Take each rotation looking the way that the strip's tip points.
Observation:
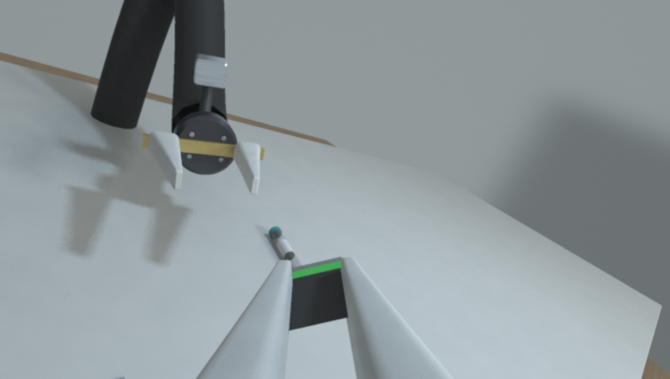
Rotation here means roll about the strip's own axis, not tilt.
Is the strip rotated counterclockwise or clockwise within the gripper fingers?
counterclockwise
